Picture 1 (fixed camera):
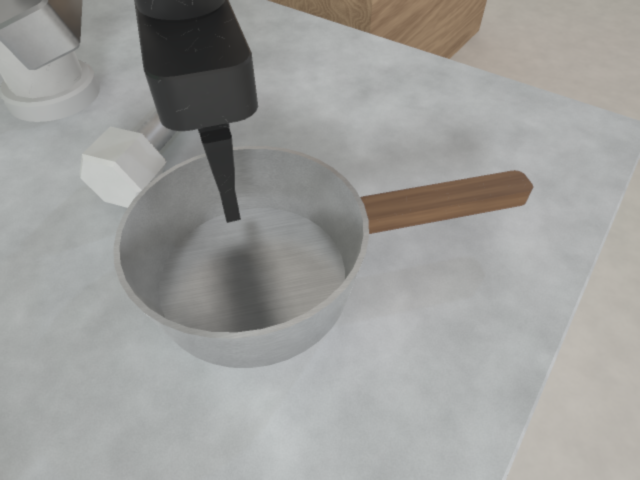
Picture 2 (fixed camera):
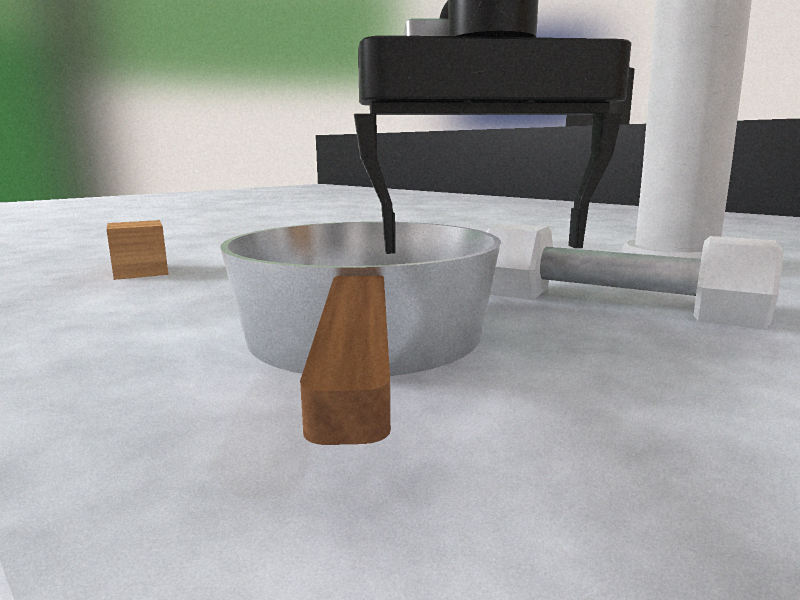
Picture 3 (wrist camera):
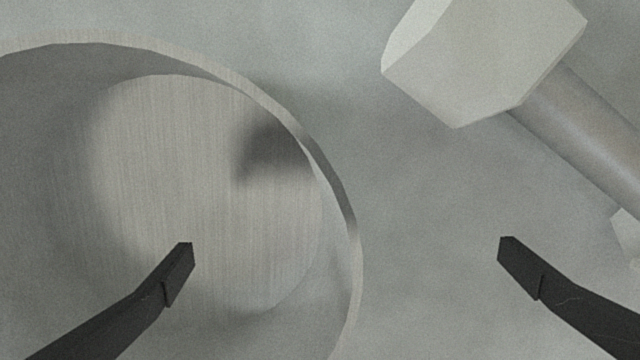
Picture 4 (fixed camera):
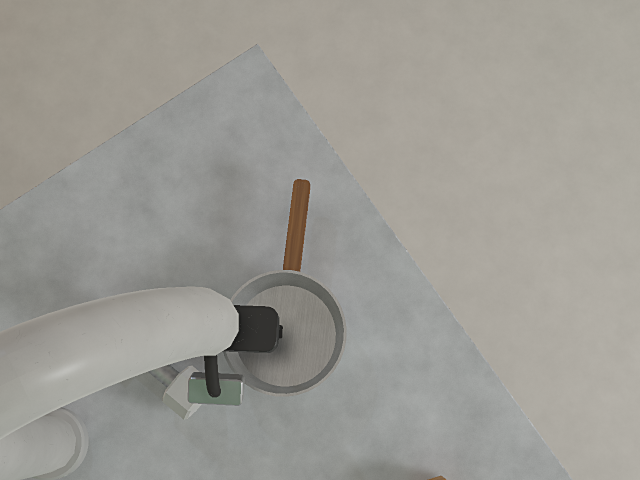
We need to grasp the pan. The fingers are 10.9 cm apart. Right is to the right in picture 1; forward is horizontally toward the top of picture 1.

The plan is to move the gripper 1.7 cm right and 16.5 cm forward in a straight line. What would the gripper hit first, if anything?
The pan
